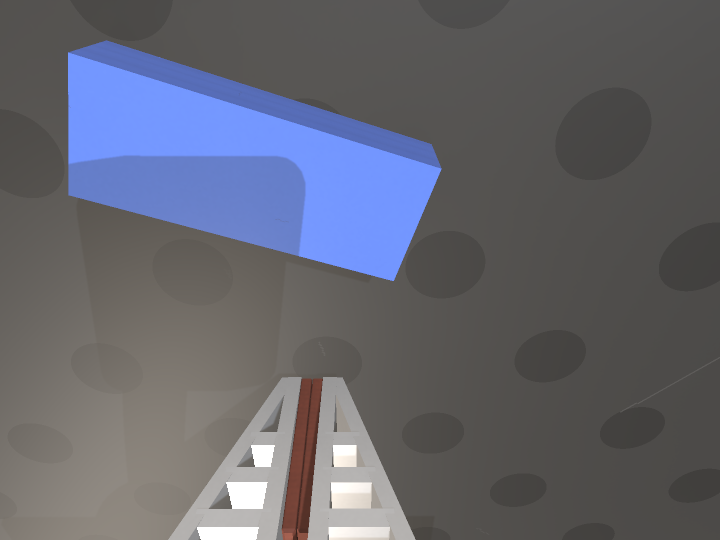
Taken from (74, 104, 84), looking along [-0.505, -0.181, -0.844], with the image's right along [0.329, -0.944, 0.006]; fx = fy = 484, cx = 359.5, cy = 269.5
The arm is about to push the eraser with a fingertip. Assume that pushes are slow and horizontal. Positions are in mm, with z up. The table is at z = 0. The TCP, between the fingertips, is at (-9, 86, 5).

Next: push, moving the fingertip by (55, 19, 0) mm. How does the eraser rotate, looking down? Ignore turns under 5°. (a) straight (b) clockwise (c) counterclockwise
c
